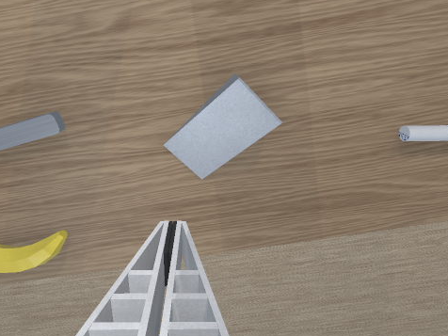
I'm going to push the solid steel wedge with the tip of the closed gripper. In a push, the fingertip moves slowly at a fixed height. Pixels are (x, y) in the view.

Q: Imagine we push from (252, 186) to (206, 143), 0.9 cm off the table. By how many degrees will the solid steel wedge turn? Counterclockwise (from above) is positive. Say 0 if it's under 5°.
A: -32
